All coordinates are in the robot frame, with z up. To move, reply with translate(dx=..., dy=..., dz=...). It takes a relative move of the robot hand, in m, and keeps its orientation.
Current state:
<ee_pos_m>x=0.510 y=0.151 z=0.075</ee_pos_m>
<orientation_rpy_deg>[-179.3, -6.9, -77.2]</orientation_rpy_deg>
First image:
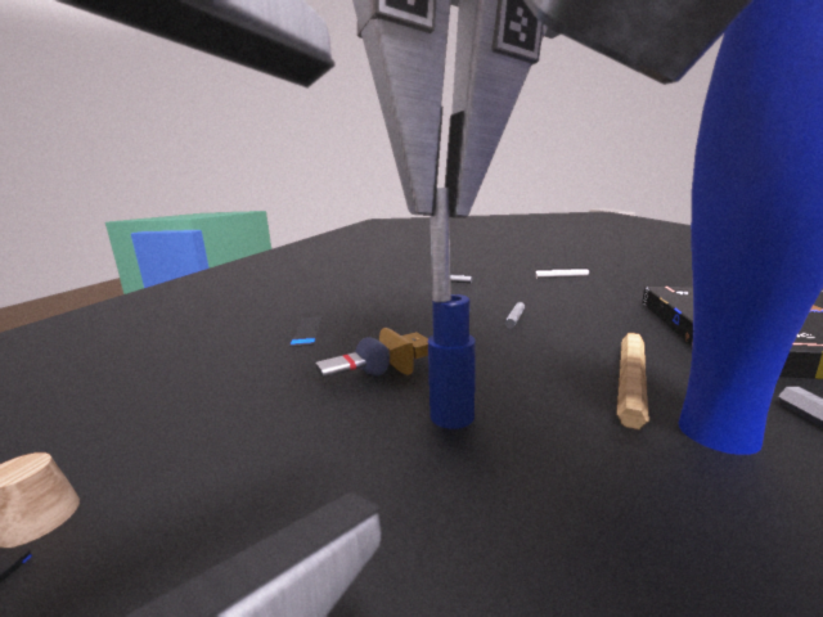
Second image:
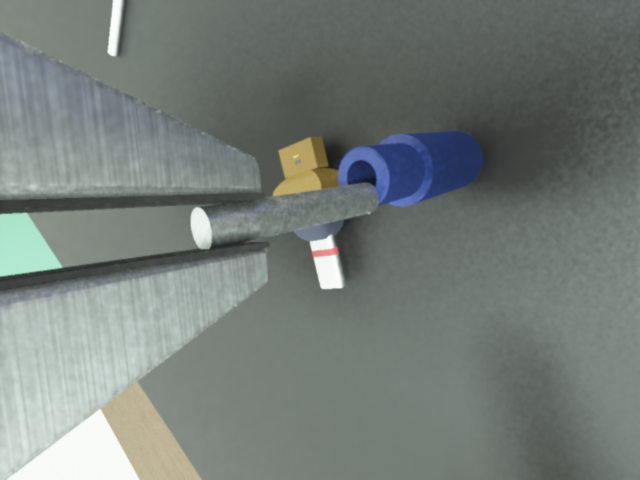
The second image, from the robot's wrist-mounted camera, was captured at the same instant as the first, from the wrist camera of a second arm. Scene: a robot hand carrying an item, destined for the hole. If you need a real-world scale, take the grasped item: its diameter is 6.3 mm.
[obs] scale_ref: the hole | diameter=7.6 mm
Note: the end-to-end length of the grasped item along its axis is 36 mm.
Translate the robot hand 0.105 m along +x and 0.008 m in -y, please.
translate(dx=0.105, dy=-0.008, dz=0.000)
